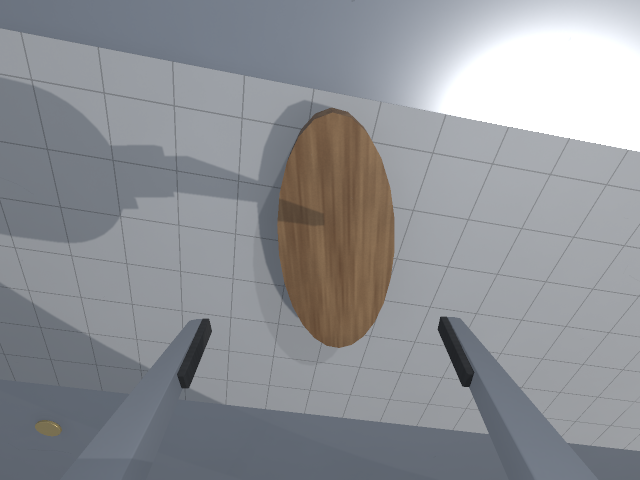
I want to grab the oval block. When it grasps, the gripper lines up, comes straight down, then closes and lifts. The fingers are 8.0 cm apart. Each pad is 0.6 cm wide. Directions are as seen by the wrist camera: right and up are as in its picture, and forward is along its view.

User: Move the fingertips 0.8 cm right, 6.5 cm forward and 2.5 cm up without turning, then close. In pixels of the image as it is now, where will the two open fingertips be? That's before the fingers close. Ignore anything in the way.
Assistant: [264, 248] and [409, 246]

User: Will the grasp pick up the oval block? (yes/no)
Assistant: yes

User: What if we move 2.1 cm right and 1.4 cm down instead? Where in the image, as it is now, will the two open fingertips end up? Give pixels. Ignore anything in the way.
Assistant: [271, 362] and [498, 361]

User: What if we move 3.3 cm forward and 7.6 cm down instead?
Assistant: [235, 471] and [411, 471]

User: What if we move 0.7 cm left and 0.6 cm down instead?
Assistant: [190, 340] and [417, 338]

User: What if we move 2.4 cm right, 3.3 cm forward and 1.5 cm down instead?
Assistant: [288, 337] and [464, 336]

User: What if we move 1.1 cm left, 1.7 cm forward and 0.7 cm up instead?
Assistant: [198, 297] and [395, 295]

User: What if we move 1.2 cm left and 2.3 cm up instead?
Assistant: [178, 258] and [405, 256]

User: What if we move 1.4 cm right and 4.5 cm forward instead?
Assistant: [270, 300] and [433, 299]
